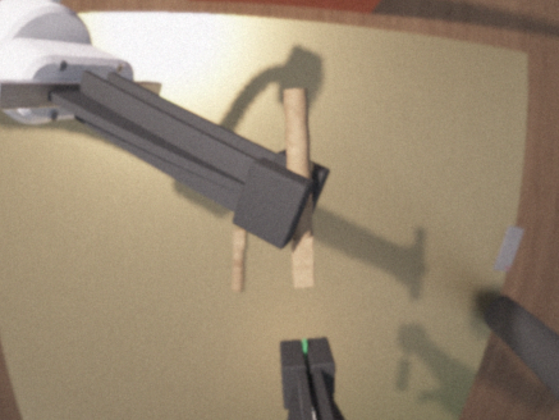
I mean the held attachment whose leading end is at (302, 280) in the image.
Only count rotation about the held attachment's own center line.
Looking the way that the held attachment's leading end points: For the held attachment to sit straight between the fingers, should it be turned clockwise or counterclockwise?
clockwise
